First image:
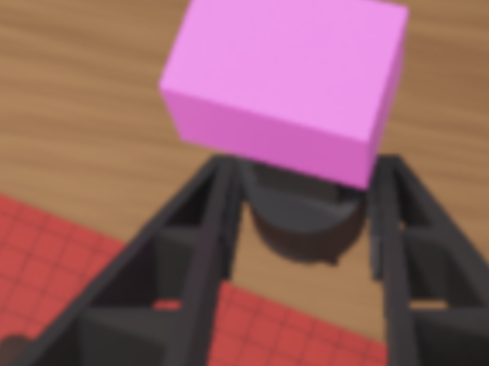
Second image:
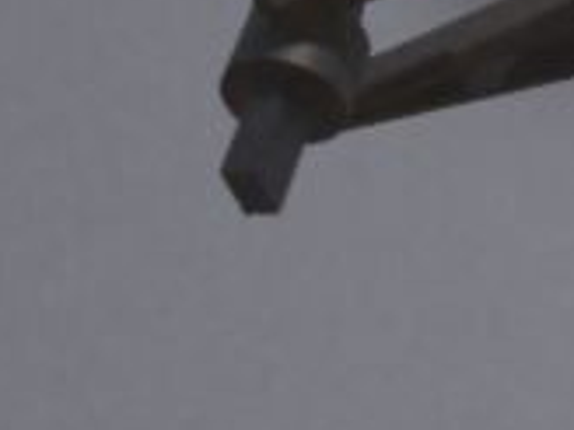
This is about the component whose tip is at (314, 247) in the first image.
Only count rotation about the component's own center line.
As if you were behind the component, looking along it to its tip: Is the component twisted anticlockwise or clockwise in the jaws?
clockwise
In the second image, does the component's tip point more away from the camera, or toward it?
toward
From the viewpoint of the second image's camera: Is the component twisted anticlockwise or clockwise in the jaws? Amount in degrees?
anticlockwise, 16 degrees
